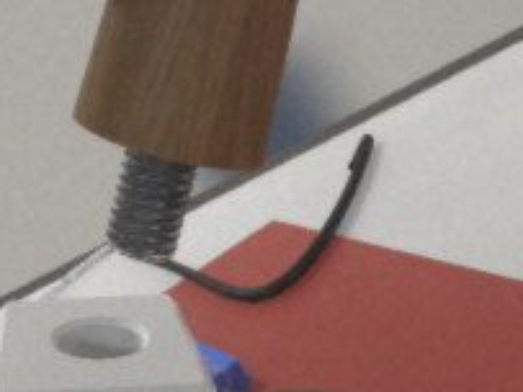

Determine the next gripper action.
Swing the held component's rear end 14° left and 5° away from the camera, pivoting on its tip. Shift the held component 5.5 mm left and 1.5 mm towards the camera. Then push it straight in.
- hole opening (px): (99, 336)
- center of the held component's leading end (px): (139, 245)
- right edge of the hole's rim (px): (143, 336)
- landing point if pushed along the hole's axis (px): (140, 331)
